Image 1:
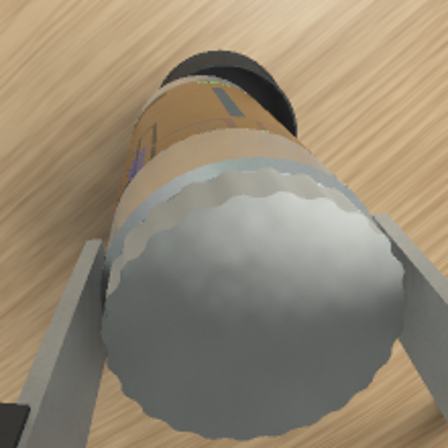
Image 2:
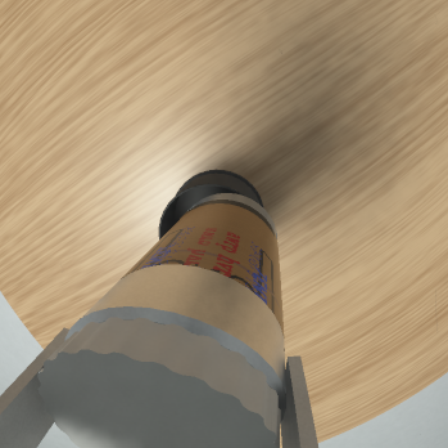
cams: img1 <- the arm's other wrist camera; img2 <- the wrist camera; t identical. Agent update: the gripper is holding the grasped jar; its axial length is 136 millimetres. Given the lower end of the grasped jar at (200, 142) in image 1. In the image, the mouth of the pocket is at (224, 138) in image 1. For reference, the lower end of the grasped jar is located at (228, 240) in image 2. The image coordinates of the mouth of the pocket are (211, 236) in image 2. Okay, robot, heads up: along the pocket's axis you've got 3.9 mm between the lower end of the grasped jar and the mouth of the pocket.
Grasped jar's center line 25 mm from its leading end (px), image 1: (205, 158)
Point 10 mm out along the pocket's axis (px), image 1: (225, 143)
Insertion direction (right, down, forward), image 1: [-0.06, -0.22, 0.97]
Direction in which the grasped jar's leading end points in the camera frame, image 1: [-0.12, -0.21, 0.97]
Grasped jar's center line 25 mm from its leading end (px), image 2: (222, 256)
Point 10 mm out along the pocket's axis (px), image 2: (209, 242)
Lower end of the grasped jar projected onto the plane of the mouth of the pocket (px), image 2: (228, 237)
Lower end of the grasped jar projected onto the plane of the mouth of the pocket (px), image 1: (200, 139)
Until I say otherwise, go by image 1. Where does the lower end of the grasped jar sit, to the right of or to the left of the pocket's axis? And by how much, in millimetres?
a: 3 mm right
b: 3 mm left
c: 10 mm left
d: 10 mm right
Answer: c
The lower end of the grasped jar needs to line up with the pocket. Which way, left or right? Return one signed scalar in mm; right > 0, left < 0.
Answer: 10
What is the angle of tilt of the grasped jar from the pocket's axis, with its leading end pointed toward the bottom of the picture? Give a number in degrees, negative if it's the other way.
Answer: 0.1
